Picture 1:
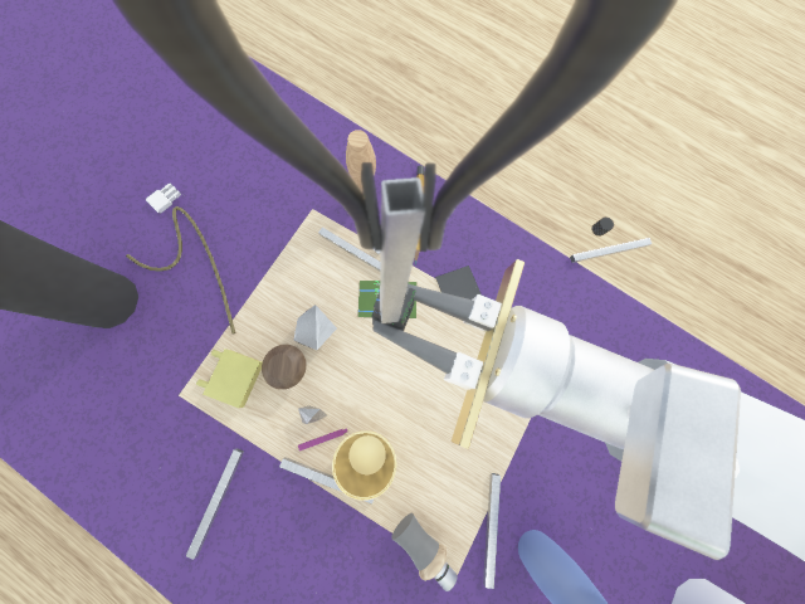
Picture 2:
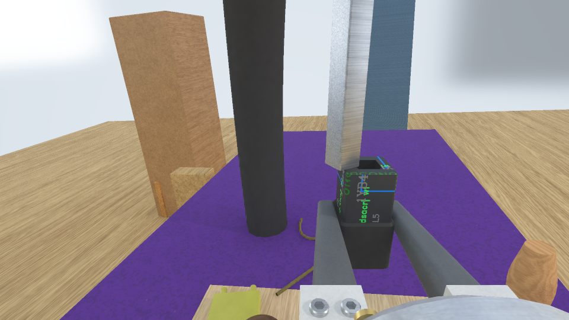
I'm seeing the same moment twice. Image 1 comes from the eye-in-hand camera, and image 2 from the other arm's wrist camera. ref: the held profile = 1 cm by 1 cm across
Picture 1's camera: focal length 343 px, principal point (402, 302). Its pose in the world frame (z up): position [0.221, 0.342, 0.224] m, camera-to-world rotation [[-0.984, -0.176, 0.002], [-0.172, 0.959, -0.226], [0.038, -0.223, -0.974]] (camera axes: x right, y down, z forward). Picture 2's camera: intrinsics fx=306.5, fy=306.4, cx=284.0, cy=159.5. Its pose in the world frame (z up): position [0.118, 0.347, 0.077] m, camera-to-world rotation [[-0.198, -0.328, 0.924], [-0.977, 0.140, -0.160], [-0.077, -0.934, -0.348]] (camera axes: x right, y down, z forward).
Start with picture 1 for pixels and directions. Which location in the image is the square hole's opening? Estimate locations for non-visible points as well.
(395, 298)
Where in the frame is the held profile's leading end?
(389, 314)
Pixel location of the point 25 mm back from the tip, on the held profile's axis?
(390, 301)
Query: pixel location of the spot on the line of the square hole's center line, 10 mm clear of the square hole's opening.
(395, 293)
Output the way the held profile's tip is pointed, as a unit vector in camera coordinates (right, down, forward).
[-0.07, 0.29, 0.95]
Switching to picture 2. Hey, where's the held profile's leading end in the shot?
(341, 164)
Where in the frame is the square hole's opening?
(366, 164)
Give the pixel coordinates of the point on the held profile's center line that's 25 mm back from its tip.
(346, 102)
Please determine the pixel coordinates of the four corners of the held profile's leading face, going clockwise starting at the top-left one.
(324, 162), (343, 158), (359, 166), (339, 170)
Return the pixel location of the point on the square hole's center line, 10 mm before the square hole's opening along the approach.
(368, 140)
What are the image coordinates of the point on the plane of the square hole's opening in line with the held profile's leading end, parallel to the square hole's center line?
(341, 164)
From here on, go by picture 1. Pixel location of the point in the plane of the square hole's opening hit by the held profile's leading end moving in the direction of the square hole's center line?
(389, 314)
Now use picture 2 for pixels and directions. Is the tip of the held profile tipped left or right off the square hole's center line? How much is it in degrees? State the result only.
0 degrees
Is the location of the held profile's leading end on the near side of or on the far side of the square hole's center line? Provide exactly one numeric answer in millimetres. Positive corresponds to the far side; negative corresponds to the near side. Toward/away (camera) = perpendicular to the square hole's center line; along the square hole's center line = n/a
-2.8
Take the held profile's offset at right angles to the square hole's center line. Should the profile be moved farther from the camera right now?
Yes
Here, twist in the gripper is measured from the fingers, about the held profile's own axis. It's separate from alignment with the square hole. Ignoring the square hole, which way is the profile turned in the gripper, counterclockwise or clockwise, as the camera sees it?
It's turned counterclockwise in the gripper.
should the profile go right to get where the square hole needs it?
yes
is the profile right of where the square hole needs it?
no
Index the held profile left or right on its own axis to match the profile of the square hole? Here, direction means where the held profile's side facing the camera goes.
left
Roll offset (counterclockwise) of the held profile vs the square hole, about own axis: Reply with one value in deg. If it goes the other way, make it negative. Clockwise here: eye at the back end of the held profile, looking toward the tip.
29
